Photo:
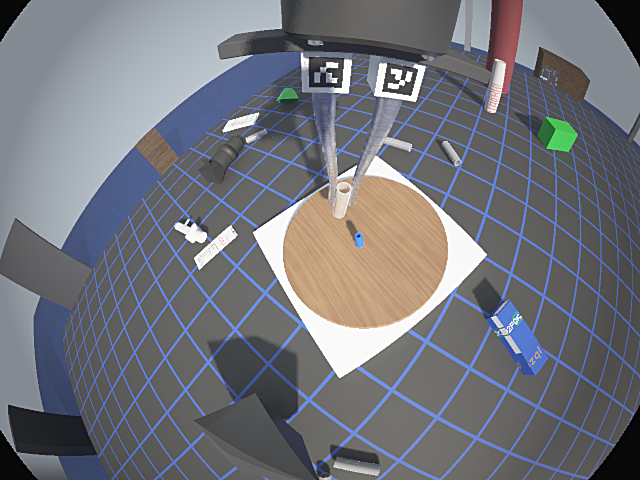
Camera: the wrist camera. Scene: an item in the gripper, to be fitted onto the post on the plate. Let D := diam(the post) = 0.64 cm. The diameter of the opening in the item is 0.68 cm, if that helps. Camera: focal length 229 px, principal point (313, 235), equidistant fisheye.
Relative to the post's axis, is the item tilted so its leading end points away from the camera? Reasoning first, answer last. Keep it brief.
Leading end at (338, 212)
30 mm back along its center line: (343, 189)
If it were straight, that would be at (331, 184)
The difference has a component of 6.3 px toward the camera
At about 1.28 px/mm, that's 6.3 / 1.28 = 4.9 mm
Its rear end leans asin(4.9 / 30) = 9° that way, so its leading end points away from the camera
So: Yes
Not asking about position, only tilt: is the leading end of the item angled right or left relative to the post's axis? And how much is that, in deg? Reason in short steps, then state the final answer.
Leading end at (338, 212)
30 mm back along its center line: (343, 189)
If it were straight, that would be at (331, 184)
The difference has a component of 11.4 px right
At about 1.71 px/mm, that's 11.4 / 1.71 = 6.7 mm
Its rear end leans asin(6.7 / 30) = 13° that way, so its leading end points left
So: 13° left
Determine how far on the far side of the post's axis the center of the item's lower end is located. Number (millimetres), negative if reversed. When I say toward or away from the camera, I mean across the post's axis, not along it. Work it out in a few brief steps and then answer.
Leading end at (338, 212), post at (358, 235)
Gap along the axis ≈ 13.1 mm
Pushed straight on, it lands at (341, 222)
Its miss has a component of 16.1 px away from the camera
Scale that way ≈ 1.19 px/mm
Offset = 16.1 / 1.19 = 13.5 mm
So: 13.5
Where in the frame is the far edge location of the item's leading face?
(337, 207)
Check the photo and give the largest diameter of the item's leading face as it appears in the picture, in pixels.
13
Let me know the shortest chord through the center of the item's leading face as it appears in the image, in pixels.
11
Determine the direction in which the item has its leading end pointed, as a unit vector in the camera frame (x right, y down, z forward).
[0.00, 0.36, 0.93]
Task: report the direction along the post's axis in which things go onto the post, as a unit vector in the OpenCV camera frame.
[0.24, 0.47, 0.85]
